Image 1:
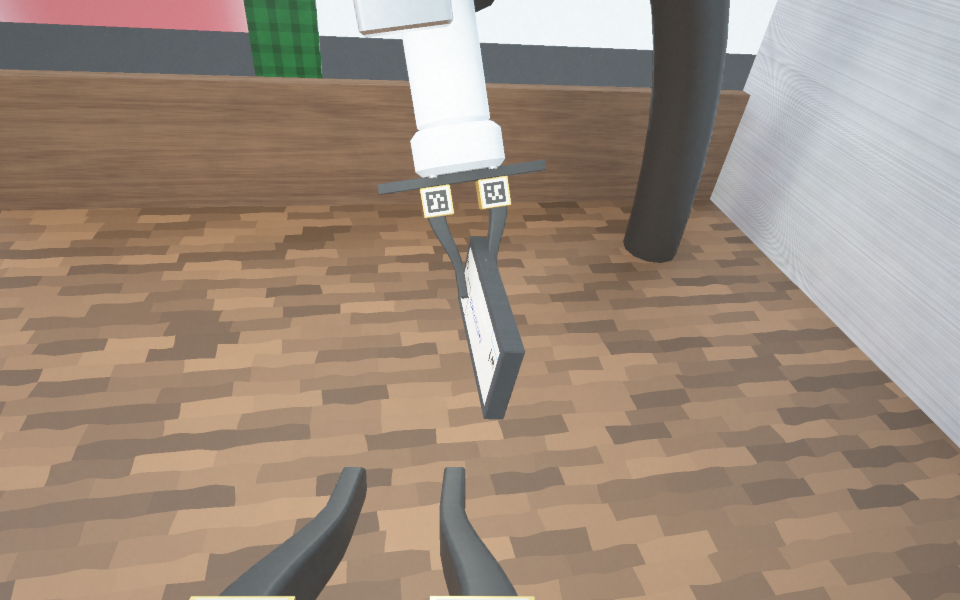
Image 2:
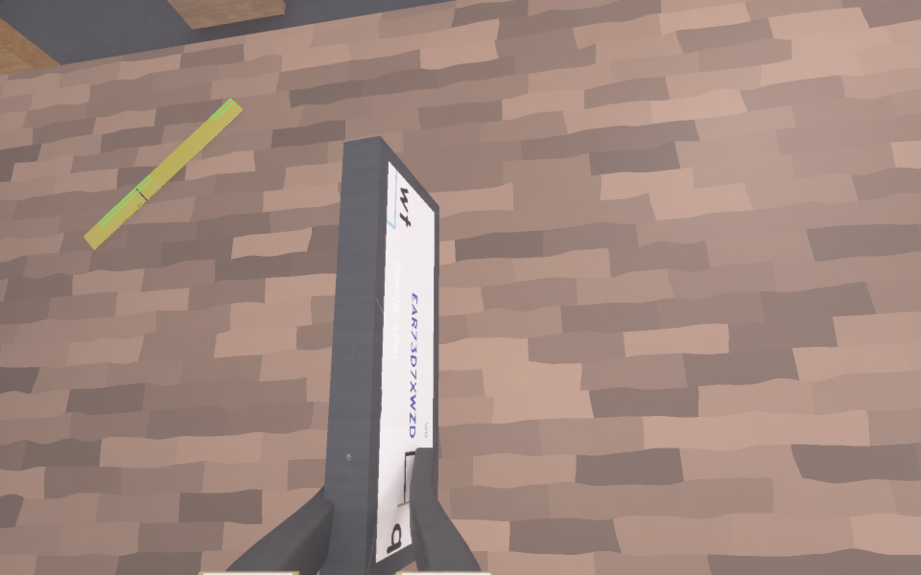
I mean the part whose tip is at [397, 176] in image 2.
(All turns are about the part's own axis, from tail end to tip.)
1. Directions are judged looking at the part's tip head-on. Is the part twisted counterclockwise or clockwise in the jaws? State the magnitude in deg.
clockwise, 16.5°
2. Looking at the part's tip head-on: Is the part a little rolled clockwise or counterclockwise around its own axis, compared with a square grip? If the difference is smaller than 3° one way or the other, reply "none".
clockwise
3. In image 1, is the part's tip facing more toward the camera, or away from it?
toward
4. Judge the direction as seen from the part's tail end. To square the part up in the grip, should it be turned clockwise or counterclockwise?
clockwise
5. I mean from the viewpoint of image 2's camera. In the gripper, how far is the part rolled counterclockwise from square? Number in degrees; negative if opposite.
16.5
